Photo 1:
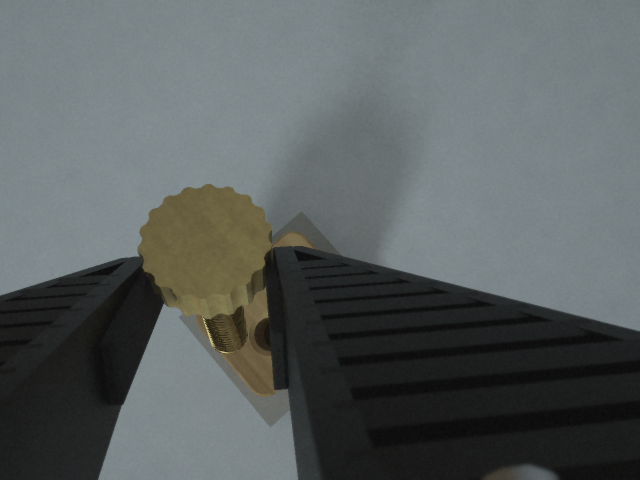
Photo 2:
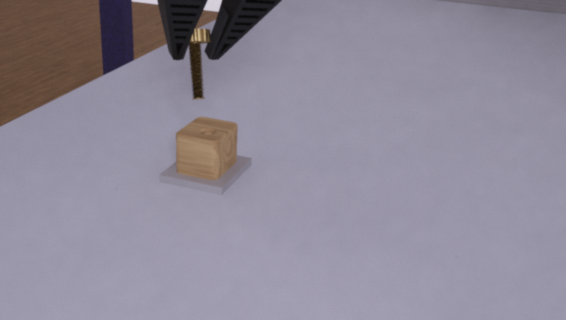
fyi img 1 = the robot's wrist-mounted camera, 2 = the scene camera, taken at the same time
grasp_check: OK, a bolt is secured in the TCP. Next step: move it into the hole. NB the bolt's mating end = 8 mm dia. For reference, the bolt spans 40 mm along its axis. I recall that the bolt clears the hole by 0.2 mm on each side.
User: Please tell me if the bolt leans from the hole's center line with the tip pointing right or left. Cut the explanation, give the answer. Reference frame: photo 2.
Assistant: Right
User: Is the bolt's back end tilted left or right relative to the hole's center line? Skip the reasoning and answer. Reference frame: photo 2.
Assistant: Left
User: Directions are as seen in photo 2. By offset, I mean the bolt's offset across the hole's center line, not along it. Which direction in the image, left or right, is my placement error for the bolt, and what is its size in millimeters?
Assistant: Left, 5.8 mm
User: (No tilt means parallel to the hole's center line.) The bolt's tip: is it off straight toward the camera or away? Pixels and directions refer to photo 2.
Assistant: Toward, by 20°.
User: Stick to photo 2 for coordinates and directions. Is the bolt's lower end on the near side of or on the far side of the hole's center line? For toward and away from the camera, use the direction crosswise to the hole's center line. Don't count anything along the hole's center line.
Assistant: Near side
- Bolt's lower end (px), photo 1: [228, 336]
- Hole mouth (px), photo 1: [270, 334]
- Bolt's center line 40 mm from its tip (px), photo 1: [205, 238]
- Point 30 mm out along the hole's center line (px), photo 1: [255, 333]
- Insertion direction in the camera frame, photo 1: [0.01, 0.17, 0.98]
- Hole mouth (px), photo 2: [207, 131]
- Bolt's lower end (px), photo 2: [198, 99]
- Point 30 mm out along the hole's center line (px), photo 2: [208, 84]
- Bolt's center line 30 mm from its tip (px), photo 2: [194, 48]
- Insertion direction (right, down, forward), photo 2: [-0.05, 0.91, 0.41]
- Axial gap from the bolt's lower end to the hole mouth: 21.8 mm
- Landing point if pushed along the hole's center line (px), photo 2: [198, 133]
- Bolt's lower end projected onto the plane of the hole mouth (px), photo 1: [244, 336]
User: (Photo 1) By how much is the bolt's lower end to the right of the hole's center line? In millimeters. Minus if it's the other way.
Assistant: -6.5
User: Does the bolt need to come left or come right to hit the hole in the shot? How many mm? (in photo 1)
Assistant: Right, 6.5 mm
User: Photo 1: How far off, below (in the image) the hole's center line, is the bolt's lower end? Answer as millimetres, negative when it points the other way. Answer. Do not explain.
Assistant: 0.5
